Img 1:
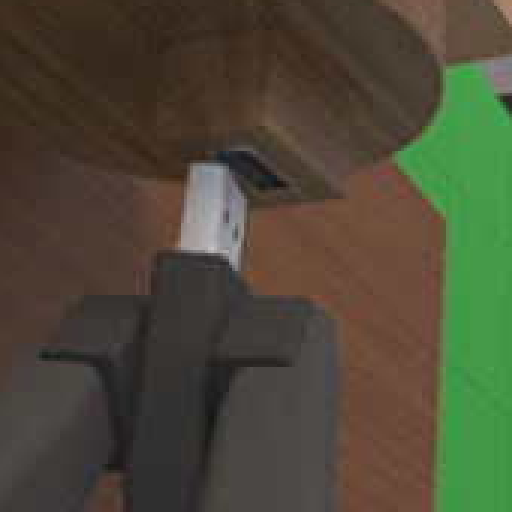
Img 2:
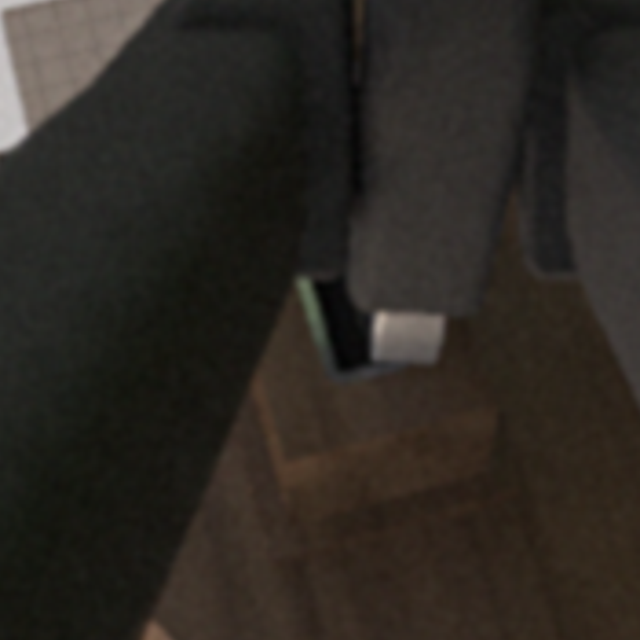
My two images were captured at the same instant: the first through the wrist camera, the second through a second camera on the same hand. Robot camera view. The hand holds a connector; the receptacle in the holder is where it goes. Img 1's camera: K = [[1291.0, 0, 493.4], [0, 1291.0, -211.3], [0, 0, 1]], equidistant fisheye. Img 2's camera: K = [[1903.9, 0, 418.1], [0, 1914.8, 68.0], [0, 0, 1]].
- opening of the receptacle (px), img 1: (253, 171)
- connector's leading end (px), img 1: (219, 181)
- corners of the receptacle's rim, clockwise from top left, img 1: (211, 153), (246, 148), (294, 187), (260, 192)
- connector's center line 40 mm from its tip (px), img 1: (177, 500)
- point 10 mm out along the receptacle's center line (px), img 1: (247, 246)
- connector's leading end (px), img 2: (405, 284)
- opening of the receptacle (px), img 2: (347, 288)
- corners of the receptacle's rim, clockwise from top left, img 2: (291, 222), (356, 205), (405, 357), (337, 375)
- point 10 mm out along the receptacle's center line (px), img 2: (346, 223)
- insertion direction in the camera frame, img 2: [-0.03, 0.53, 0.85]
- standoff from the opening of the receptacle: 1.7 mm
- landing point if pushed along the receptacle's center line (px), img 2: (404, 294)
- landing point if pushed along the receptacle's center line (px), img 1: (220, 169)

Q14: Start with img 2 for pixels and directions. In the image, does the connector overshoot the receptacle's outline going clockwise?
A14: Yes.

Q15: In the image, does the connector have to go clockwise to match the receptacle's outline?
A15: No.

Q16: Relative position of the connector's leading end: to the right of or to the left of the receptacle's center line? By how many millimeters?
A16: right, 4.1 mm

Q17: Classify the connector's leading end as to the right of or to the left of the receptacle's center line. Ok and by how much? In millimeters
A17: right, 4.1 mm

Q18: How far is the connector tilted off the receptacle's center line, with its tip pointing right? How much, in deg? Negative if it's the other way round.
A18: -3

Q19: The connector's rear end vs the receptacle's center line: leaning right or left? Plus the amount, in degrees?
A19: right, 3°

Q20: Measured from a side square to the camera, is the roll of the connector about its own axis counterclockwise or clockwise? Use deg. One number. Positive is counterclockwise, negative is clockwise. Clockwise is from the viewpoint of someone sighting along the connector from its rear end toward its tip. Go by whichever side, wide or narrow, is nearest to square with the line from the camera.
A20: 8

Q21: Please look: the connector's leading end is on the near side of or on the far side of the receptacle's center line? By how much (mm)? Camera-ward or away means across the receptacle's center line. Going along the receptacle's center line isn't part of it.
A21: near side, 0.4 mm

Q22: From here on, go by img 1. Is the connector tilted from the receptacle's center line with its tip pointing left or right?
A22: right

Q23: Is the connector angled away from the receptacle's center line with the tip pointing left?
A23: no
